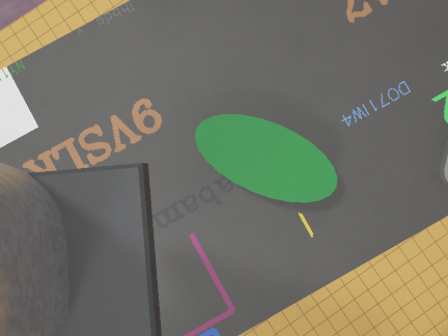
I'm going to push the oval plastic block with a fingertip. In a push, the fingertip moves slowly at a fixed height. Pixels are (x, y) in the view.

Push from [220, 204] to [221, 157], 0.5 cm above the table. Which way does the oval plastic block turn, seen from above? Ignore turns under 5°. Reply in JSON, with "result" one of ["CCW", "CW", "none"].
{"result": "CW"}
